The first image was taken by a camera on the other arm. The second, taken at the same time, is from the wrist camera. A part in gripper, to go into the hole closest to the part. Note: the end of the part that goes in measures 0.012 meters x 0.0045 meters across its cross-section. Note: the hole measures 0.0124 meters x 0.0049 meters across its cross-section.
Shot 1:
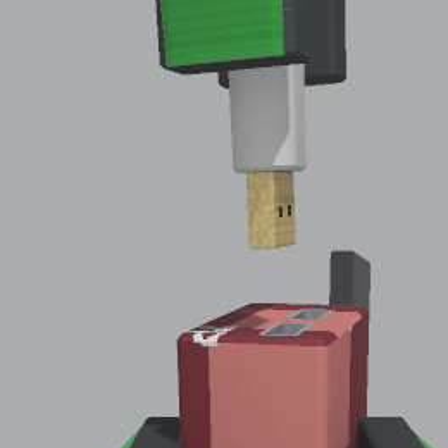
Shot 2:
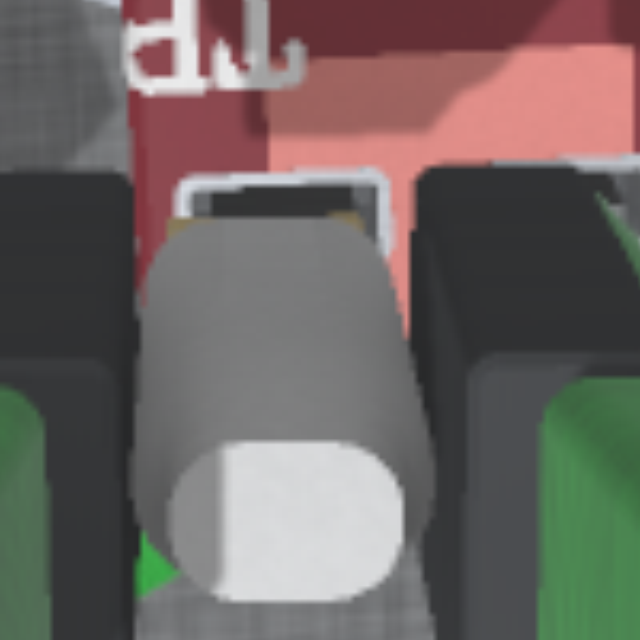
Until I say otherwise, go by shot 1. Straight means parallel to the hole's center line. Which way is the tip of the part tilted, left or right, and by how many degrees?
Right, 2 degrees
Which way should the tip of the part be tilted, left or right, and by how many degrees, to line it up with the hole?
Left, 2 degrees
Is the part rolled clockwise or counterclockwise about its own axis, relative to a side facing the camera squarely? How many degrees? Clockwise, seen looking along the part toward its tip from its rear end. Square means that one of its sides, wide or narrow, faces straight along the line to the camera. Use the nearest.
17° clockwise
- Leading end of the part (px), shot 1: (273,246)
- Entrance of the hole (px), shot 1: (287,329)
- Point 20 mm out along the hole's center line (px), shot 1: (287,208)
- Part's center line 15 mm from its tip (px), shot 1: (269,152)
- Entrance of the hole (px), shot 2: (284,220)
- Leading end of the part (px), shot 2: (264,251)
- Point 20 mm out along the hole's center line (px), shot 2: (290,310)
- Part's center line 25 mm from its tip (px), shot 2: (273,363)
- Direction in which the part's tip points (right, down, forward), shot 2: [0.02, -0.25, 0.97]
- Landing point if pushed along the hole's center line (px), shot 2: (262,192)
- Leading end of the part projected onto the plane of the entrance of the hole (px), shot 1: (273,329)
